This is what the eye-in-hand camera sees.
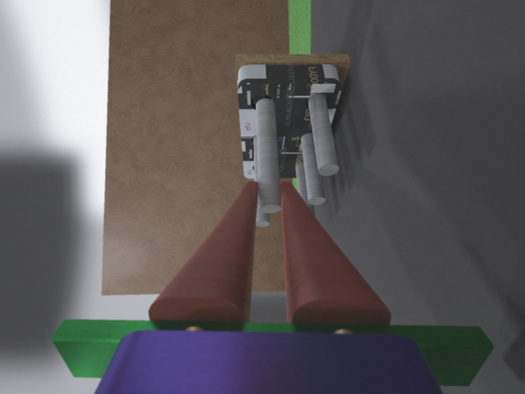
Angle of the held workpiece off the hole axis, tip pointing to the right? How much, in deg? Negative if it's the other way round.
0
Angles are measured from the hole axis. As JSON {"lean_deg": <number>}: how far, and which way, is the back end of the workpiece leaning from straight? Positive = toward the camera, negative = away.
{"lean_deg": -5}
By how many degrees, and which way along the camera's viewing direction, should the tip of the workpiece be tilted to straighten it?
5° away from the camera
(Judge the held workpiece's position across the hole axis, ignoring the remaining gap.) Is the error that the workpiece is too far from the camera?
No
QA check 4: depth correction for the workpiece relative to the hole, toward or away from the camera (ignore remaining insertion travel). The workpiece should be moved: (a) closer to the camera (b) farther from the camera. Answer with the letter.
b
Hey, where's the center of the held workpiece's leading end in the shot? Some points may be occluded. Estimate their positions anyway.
(265, 105)
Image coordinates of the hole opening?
(261, 103)
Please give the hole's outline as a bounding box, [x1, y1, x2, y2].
[250, 94, 272, 111]
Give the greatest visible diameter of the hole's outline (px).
22 px
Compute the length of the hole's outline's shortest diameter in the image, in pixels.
17 px
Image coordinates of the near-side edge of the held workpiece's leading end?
(265, 98)
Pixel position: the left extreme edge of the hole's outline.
(250, 103)
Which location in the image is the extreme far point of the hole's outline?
(262, 111)
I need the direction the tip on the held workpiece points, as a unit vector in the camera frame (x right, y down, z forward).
[-0.03, -0.91, 0.42]
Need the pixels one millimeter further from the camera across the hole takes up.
1.2
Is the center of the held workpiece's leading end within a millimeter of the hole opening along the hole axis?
No
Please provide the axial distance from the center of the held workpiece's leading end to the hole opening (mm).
11.3 mm
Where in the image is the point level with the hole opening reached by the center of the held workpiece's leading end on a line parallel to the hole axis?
(264, 92)
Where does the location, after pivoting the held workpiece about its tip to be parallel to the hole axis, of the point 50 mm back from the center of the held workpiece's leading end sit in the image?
(268, 173)
